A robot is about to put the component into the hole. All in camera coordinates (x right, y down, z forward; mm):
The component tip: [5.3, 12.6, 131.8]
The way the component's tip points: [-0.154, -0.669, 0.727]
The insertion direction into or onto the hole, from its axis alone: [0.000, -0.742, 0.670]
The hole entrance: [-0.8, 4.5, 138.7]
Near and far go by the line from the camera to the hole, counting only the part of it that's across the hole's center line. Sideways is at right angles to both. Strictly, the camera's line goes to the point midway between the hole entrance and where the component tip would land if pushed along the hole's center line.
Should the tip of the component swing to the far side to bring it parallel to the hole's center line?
No
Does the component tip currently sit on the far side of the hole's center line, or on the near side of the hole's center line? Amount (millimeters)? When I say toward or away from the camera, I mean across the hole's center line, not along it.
1 mm to the far side
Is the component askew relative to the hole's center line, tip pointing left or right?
Left
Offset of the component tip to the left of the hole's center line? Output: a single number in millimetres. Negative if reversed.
-6
